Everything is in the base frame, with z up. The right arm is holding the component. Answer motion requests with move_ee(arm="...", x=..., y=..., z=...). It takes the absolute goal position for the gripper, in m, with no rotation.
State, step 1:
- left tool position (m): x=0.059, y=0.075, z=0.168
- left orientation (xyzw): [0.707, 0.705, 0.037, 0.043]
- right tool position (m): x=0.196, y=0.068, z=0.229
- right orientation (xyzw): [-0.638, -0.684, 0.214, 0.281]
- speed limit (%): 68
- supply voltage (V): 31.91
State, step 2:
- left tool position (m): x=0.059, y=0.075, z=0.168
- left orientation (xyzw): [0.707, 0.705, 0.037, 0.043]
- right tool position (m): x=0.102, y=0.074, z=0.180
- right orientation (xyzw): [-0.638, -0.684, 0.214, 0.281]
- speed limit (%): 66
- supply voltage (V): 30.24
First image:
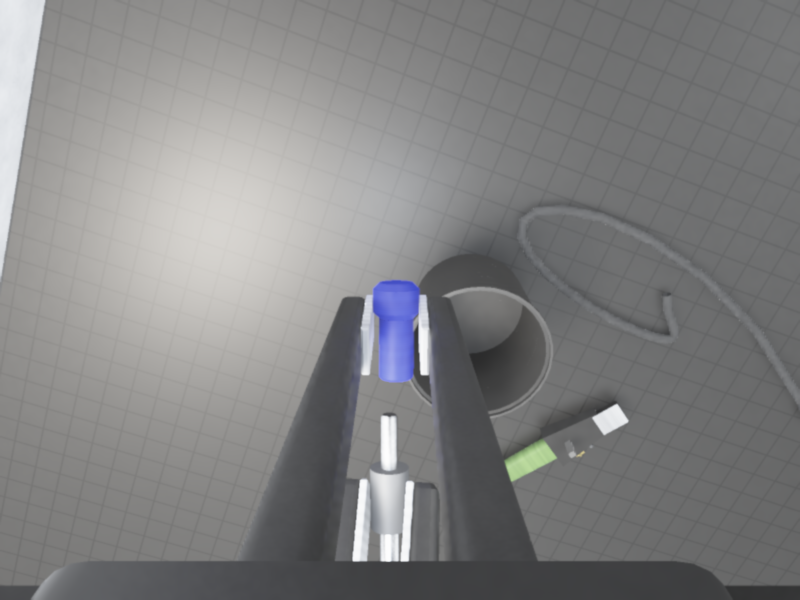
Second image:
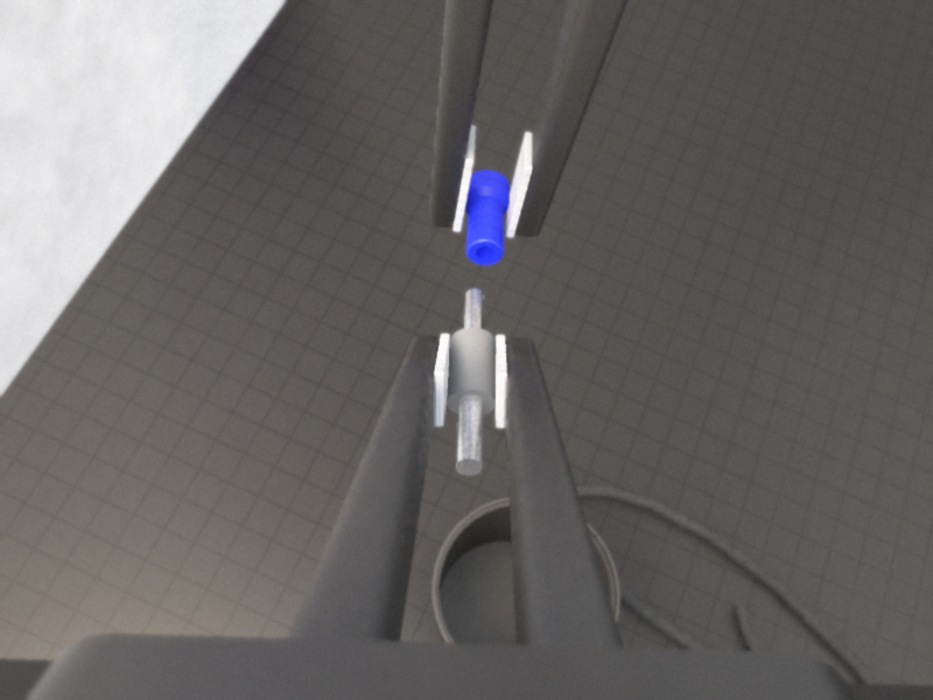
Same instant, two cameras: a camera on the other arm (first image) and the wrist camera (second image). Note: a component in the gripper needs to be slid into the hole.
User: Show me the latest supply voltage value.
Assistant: 30.24 V

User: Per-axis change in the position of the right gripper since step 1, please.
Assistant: x=-0.094, y=0.006, z=-0.049

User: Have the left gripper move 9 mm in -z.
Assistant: move_ee(arm="left", x=0.059, y=0.075, z=0.159)
